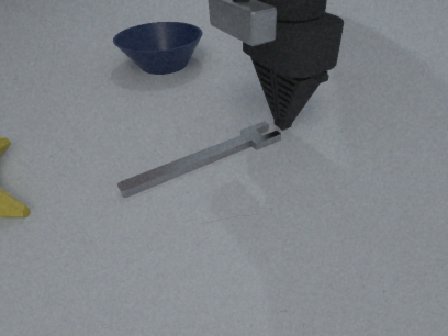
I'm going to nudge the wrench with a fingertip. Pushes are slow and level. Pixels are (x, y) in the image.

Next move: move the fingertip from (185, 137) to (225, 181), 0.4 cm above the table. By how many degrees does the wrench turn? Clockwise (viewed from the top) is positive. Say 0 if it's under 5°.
-30
